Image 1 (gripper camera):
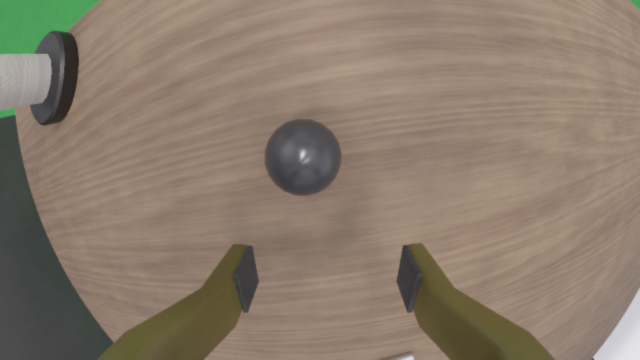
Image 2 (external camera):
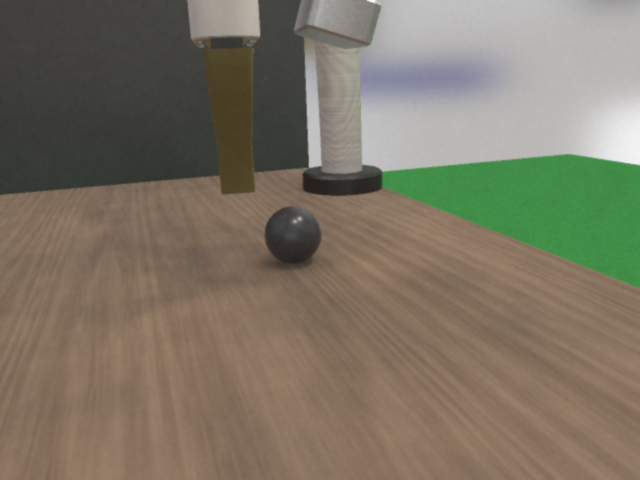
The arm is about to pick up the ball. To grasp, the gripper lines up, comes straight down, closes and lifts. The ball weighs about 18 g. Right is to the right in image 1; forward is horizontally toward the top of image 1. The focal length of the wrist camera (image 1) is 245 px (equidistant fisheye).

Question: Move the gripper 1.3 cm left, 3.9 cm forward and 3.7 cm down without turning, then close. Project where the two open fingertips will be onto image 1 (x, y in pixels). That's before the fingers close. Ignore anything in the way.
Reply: (243, 151) and (361, 149)

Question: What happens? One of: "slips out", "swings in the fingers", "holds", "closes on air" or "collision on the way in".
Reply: holds

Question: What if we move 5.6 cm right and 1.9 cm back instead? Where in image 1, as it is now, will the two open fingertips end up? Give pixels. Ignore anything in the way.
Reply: (387, 298) and (492, 282)

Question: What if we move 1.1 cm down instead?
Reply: (262, 249) and (392, 248)

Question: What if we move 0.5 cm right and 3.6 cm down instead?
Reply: (282, 224) and (391, 223)

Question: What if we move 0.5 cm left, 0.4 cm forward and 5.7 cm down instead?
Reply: (272, 202) and (368, 201)

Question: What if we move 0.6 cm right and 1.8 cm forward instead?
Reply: (265, 225) and (420, 223)

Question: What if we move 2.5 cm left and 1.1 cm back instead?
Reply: (207, 278) and (336, 286)

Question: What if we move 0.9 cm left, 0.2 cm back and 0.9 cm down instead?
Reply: (243, 255) and (374, 257)

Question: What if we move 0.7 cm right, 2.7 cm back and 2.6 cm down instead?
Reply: (286, 275) and (392, 274)
